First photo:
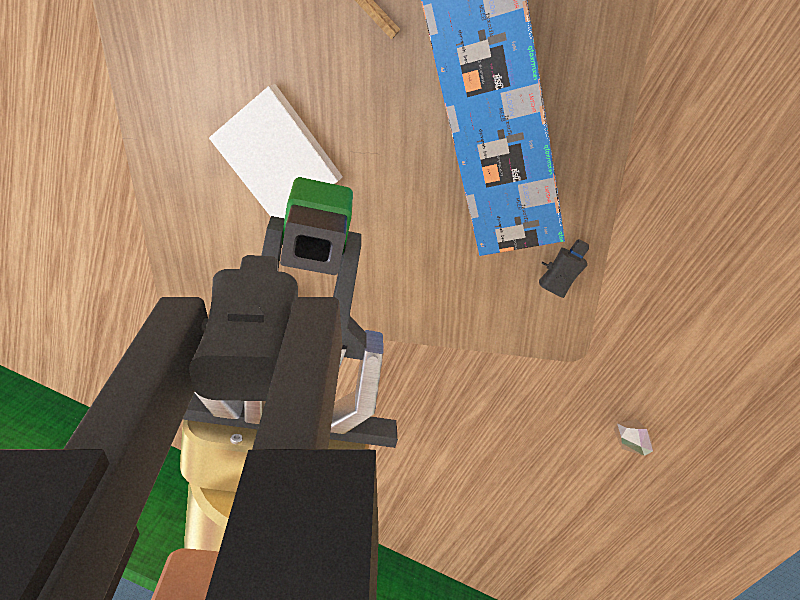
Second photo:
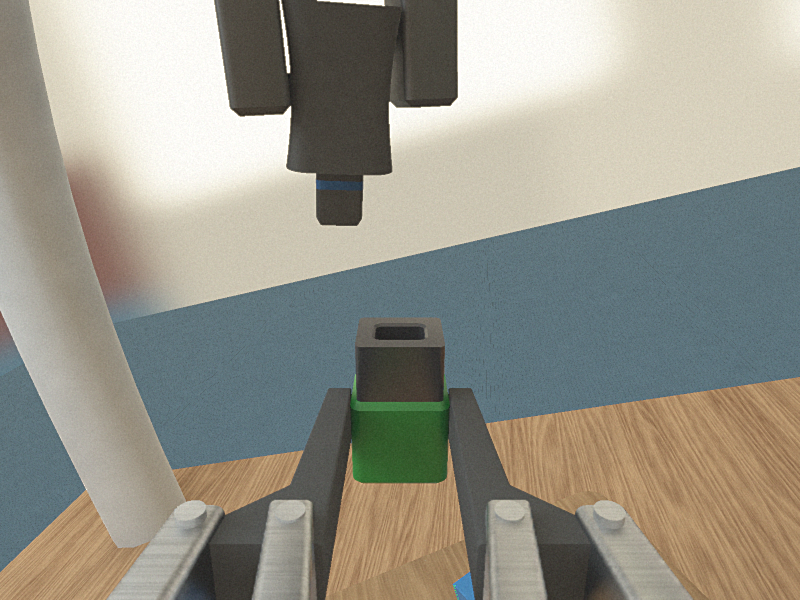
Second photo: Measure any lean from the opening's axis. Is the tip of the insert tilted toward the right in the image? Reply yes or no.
no
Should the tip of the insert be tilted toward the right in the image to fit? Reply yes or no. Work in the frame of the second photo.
yes
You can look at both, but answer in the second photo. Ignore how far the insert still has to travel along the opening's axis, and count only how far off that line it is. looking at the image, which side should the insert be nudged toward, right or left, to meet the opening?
right
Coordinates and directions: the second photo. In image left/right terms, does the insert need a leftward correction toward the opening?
No
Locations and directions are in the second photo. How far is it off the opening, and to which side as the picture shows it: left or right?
13.4 mm to the left
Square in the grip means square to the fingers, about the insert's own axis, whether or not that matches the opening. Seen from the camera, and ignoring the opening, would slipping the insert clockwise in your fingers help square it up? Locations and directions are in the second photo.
No
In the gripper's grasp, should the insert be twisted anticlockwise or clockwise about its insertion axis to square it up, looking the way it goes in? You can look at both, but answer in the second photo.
Anticlockwise
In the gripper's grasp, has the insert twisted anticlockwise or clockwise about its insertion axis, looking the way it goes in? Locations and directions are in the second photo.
Clockwise
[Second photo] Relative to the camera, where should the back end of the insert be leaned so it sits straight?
Away from the camera
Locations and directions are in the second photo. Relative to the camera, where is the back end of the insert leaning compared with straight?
Toward the camera
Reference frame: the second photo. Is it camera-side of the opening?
No.
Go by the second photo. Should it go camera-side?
Yes.
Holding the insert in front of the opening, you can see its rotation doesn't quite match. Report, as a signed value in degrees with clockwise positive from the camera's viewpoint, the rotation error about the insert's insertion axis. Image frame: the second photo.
-7 degrees
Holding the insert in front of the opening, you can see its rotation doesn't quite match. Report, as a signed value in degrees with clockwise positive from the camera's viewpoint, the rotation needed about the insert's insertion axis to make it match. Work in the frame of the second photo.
+7 degrees
